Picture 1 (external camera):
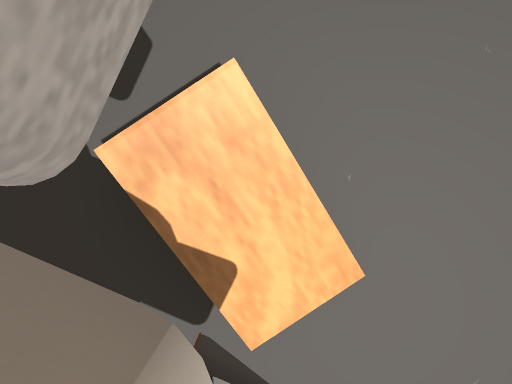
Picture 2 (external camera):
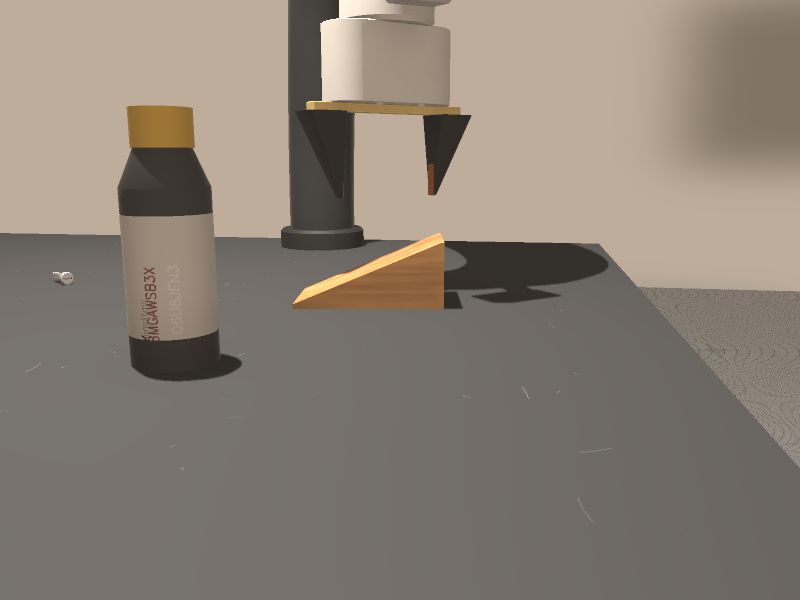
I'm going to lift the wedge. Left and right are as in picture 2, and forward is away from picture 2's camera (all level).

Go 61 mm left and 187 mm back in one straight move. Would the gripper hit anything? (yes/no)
yes
